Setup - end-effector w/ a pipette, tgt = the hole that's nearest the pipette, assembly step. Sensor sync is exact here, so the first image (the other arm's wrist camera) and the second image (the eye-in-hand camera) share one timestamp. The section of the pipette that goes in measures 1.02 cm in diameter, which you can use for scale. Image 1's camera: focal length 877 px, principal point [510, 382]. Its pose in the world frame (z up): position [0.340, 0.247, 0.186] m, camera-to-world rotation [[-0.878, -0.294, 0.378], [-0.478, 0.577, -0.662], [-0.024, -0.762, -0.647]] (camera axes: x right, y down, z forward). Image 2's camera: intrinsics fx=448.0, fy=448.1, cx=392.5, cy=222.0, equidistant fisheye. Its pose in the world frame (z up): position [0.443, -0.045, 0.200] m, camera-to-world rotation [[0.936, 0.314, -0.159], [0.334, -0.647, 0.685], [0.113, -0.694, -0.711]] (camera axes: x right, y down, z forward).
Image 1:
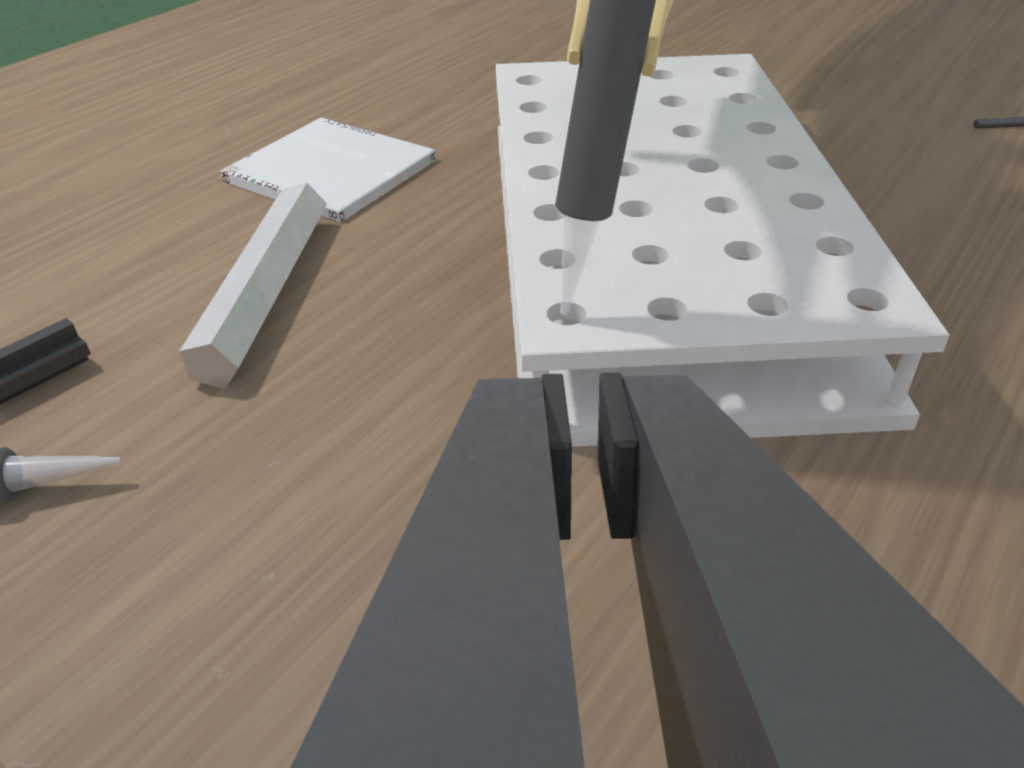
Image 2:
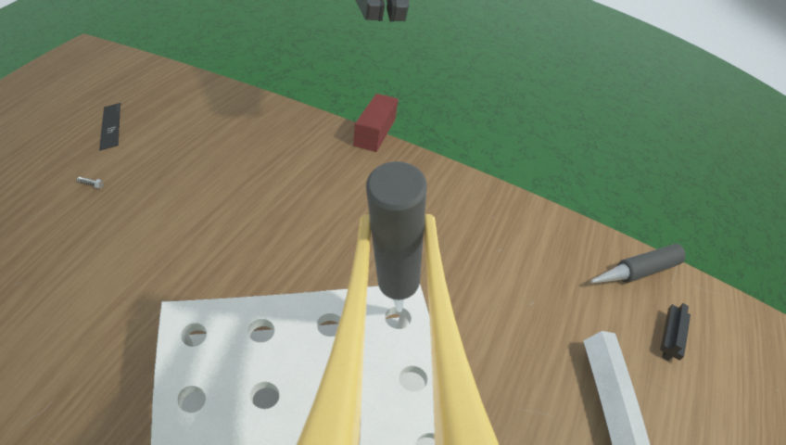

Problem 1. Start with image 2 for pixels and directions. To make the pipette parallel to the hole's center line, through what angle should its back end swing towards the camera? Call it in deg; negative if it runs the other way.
-14

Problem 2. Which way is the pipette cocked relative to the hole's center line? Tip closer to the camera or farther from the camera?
Farther

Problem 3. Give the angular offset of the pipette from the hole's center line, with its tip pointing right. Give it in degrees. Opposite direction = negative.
5

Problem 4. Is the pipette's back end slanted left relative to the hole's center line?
Yes

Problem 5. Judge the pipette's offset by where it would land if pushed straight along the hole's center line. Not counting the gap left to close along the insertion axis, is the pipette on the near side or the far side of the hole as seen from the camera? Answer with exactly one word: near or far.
far

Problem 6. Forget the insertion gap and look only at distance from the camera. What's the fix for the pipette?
Move it toward the camera.

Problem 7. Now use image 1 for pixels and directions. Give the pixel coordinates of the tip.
[564, 313]

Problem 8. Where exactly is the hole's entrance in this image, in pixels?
[566, 313]

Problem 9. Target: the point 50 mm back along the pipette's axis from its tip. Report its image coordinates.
[596, 138]

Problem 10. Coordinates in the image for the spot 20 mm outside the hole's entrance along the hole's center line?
[567, 254]

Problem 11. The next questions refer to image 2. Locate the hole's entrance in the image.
[398, 317]

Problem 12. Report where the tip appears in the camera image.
[399, 309]

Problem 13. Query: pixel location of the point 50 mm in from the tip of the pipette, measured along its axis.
[398, 257]

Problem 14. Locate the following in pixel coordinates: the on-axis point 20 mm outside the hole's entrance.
[404, 291]

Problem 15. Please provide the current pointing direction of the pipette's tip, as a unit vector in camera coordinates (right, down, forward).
[0.02, 0.52, 0.85]

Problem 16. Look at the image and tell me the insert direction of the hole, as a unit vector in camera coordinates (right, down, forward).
[-0.11, 0.69, 0.71]

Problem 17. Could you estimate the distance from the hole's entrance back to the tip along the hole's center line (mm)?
2.0 mm

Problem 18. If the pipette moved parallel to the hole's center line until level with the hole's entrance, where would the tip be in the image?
[398, 312]

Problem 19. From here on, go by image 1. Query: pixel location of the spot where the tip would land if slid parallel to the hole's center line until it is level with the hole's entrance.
[563, 319]

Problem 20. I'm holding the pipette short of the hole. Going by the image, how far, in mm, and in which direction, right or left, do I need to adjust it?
0.7 mm, right

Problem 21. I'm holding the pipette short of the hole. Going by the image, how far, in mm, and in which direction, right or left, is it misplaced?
0.7 mm, left
